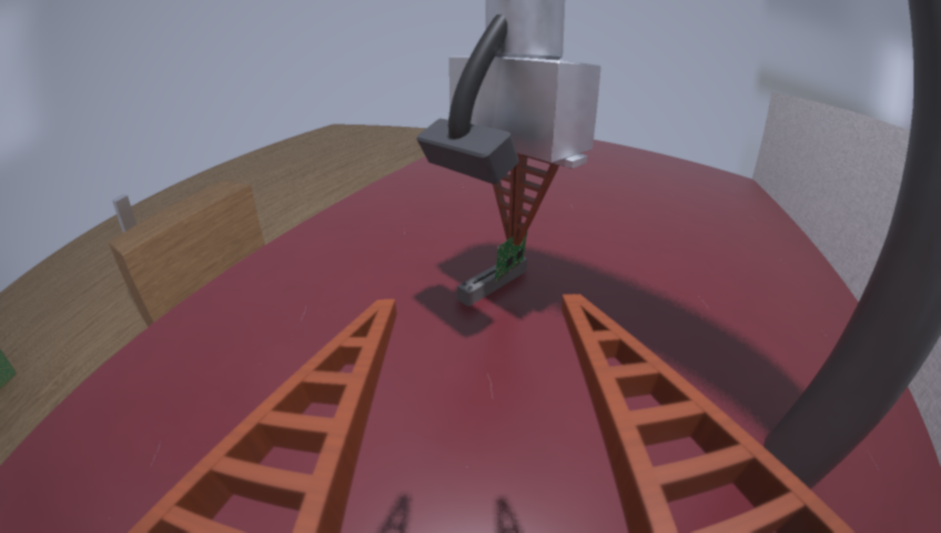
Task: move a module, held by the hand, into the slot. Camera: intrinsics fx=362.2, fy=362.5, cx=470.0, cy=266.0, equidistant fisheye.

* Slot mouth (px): (488, 274)
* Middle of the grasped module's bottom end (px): (509, 271)
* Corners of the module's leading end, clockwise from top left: (494, 281), (521, 260), (522, 261), (495, 282)
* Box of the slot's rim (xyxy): [471, 266, 503, 284]
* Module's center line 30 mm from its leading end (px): (512, 246)
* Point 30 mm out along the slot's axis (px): (490, 246)
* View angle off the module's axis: 45 degrees
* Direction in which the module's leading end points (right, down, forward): [-0.02, 0.71, 0.71]
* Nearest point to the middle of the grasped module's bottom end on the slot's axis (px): (488, 268)
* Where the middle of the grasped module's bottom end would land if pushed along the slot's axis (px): (508, 277)
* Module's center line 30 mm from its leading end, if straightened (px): (511, 242)
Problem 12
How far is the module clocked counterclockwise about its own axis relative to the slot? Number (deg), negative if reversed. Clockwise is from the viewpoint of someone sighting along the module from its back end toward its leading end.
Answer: 0
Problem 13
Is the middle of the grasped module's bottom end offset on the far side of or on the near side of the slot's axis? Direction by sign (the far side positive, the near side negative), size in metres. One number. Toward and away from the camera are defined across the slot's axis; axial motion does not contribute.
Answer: -0.0021
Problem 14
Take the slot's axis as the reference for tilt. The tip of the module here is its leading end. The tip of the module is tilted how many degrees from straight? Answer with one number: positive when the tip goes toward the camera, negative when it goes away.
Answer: -13°
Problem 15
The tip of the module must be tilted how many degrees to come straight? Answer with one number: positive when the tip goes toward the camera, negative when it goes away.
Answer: +13°
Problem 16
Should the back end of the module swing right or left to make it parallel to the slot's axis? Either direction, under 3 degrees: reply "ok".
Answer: ok
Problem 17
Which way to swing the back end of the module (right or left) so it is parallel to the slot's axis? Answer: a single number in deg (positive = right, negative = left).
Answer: -1
